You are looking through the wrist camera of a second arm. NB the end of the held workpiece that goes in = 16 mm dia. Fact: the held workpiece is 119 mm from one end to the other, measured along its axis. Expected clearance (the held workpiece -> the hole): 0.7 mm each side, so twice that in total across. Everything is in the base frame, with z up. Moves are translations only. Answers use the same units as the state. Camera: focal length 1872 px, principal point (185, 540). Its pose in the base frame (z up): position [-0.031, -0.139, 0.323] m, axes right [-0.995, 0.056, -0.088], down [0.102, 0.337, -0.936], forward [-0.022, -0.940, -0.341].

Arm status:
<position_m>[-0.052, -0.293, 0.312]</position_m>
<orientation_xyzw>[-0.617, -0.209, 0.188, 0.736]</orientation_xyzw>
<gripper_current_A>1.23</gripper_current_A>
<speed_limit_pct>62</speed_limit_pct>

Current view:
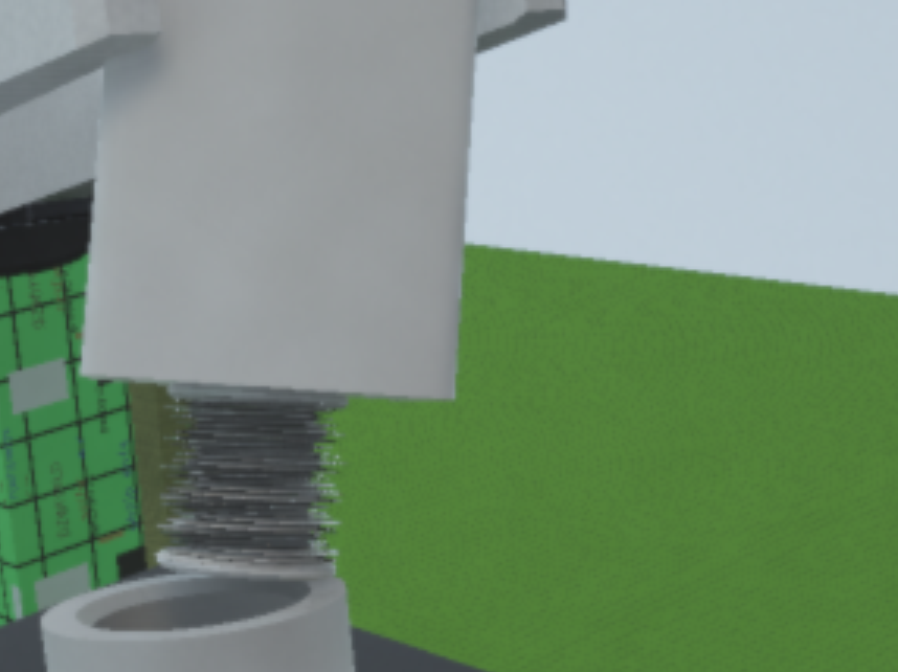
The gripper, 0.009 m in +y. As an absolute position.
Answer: [-0.052, -0.284, 0.312]
